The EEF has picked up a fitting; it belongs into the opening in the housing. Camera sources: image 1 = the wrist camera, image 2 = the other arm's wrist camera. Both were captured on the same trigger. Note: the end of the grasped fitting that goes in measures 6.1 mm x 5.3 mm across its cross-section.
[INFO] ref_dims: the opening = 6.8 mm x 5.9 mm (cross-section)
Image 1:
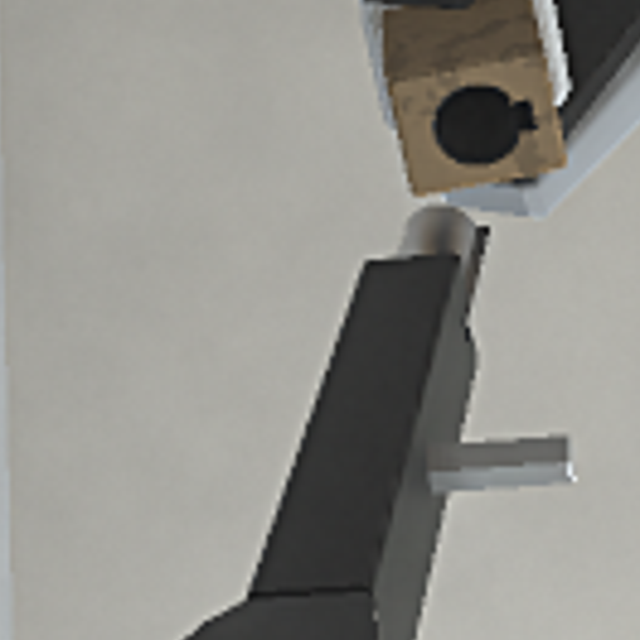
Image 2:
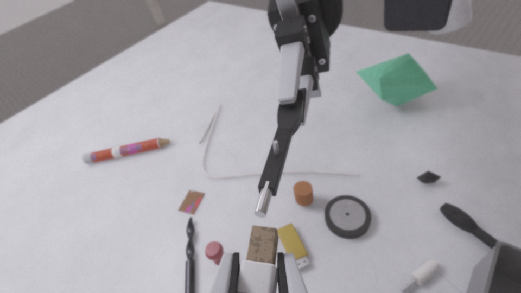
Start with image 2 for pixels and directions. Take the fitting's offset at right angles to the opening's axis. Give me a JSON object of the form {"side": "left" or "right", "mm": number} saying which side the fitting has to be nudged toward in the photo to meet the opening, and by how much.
{"side": "right", "mm": 3.4}
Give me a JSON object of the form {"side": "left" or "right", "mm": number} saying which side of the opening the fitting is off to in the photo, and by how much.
{"side": "left", "mm": 3.4}
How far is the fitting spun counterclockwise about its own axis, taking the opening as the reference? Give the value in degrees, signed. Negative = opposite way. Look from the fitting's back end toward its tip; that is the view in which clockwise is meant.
-2
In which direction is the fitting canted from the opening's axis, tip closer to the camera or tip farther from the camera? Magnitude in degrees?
closer, 8 deg
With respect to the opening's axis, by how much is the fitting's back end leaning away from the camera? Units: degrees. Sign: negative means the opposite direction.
8
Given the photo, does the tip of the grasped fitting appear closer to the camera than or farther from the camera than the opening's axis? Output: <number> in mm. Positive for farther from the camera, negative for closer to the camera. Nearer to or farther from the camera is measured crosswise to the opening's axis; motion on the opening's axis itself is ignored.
4.4
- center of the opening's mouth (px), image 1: (477, 125)
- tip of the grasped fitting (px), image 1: (441, 238)
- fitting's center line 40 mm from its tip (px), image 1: (355, 541)
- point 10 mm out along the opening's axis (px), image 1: (487, 187)
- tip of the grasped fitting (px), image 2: (259, 214)
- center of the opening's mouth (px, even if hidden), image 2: (265, 231)
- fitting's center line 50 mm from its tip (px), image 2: (284, 133)
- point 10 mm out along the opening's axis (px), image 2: (269, 207)
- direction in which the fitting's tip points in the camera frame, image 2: [-0.27, 0.72, -0.65]
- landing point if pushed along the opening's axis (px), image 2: (256, 233)
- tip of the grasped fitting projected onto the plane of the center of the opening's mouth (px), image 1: (435, 187)
